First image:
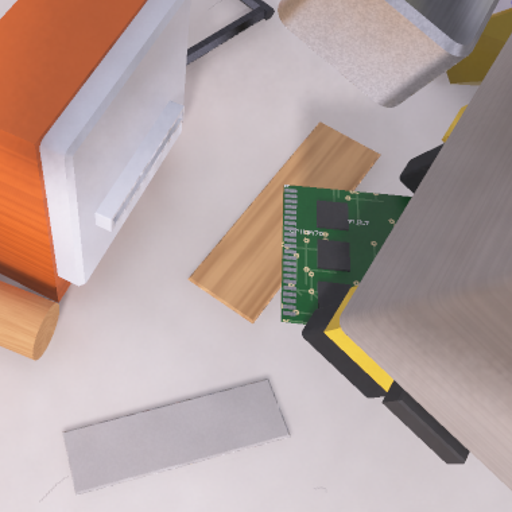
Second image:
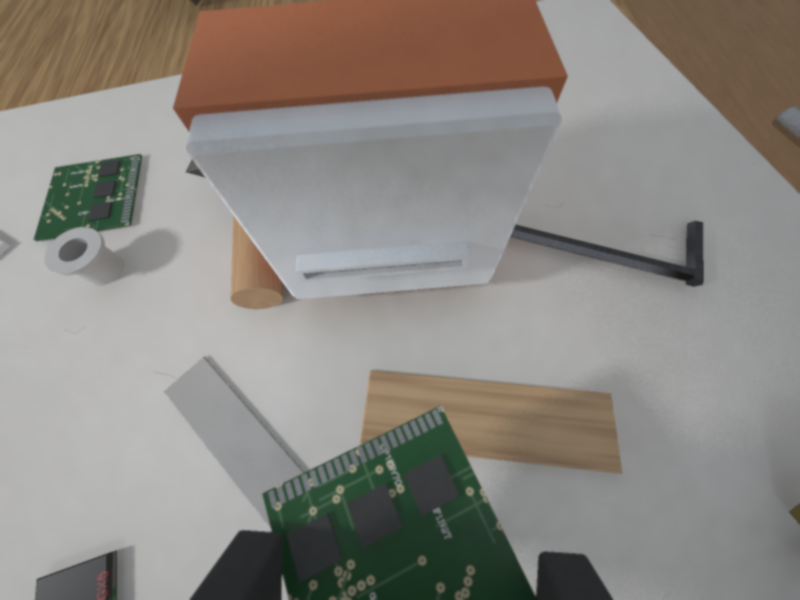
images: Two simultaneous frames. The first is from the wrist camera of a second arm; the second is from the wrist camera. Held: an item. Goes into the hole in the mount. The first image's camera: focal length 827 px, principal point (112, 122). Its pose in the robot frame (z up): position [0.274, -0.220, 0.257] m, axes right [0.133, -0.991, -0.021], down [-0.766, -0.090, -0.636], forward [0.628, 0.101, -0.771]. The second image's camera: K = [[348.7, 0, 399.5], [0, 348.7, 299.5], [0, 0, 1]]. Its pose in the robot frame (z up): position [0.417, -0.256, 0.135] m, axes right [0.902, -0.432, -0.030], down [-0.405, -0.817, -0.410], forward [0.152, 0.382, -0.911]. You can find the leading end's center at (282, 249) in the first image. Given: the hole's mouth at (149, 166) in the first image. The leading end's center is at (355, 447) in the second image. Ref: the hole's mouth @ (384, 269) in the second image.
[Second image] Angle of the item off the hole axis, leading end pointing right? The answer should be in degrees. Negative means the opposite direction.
-20
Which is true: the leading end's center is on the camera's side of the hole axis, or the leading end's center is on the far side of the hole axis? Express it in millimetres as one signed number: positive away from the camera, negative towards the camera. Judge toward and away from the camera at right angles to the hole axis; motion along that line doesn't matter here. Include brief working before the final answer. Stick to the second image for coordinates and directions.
The second image: leading end at (355, 447), hole at (384, 269)
The first image: leading end at (282, 249), hole at (149, 166)
Let g be the gap along the axis, d the offset away from the second image's camera, and s the offset to the right in the second image
s ≈ -9.8 mm
In the second image it looks 42.2 mm out along the axis: 0.87 g + 0.49 d + 0.03 s = 42.2
In the first image it looks 7.3 mm across the axis (down is positive): 0.63 d - 0.78 s = 7.3
Solving: g = 49.2 mm, d = -0.5 mm
Answer: -0.5
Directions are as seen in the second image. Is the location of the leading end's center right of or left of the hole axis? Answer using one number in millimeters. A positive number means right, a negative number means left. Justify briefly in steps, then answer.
Leading end at (355, 447), hole at (384, 269)
Gap along the axis ≈ 49.0 mm
Pushed straight in, it lands at (351, 270)
Its miss has a component of 32.8 px left
Scale that way ≈ 3.33 px/mm
Offset = 32.8 / 3.33 = 9.8 mm
Answer: -9.8
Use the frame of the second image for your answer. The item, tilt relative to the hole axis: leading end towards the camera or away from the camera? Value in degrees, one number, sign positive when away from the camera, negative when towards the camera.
3
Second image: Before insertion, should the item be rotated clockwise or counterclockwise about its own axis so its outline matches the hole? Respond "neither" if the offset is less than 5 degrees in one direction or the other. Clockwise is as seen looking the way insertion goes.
neither
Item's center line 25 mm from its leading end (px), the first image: (369, 258)
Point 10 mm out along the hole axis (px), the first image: (177, 178)
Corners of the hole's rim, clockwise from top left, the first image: (182, 111), (182, 119), (113, 226), (113, 219)
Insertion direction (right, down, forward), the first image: [-0.88, -0.36, 0.32]
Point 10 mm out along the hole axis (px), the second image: (386, 299)
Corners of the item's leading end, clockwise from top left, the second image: (263, 492), (439, 405), (439, 406), (266, 491)
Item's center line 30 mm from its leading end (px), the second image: (408, 590)
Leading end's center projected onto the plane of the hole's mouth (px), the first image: (135, 185)
